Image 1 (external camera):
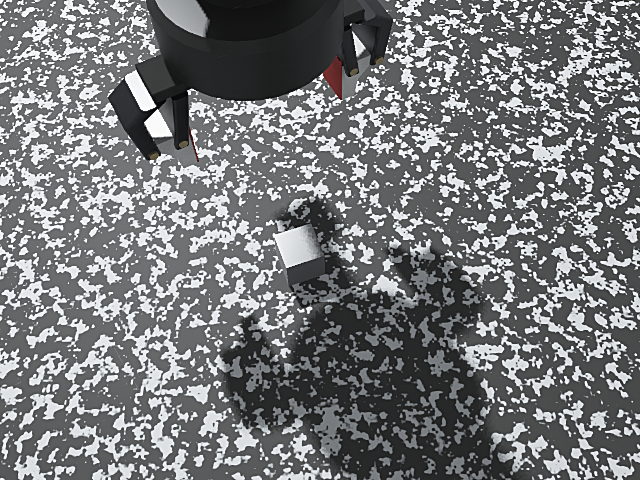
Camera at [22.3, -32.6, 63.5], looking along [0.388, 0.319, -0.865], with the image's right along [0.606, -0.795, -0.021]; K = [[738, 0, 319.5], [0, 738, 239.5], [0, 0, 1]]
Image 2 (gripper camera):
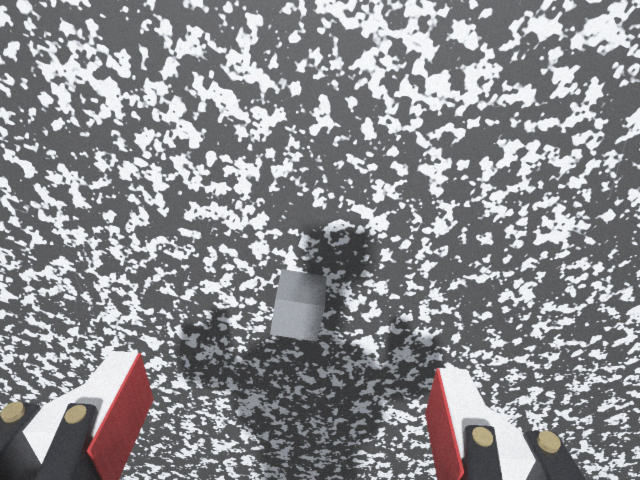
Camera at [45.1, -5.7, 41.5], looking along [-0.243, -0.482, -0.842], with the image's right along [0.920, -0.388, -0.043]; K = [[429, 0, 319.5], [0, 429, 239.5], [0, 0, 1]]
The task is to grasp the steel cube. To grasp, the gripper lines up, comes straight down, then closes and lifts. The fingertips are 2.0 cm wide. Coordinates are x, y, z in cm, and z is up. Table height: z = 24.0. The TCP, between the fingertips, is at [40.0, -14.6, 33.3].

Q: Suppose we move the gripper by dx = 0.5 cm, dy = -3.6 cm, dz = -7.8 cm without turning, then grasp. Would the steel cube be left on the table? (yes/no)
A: no

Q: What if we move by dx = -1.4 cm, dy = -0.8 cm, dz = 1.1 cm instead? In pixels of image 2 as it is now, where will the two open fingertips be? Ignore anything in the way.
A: [110, 436] and [397, 452]

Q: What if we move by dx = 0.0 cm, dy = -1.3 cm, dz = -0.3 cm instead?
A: [174, 395] and [439, 409]

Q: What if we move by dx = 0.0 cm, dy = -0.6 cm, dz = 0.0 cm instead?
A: [159, 389] and [435, 403]

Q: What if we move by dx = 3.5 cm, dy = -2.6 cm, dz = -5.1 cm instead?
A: [304, 296] and [511, 306]

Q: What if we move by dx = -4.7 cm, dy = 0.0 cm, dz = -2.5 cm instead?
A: [68, 352] and [291, 364]

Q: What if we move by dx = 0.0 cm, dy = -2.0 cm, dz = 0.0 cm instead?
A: [184, 417] and [446, 431]

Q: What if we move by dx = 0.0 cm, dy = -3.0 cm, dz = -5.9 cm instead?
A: [237, 312] and [425, 321]

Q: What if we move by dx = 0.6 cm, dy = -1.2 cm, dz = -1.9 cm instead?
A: [204, 351] and [448, 364]
